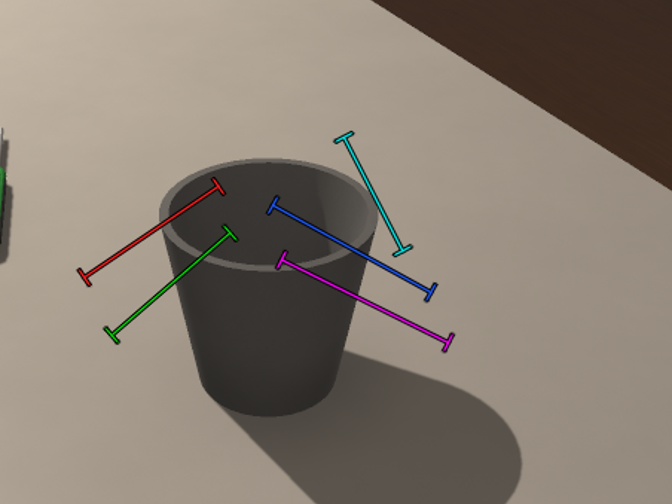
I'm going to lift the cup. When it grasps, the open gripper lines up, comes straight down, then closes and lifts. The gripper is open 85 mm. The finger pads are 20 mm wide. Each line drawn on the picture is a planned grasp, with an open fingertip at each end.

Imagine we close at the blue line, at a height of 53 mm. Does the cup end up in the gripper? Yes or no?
No
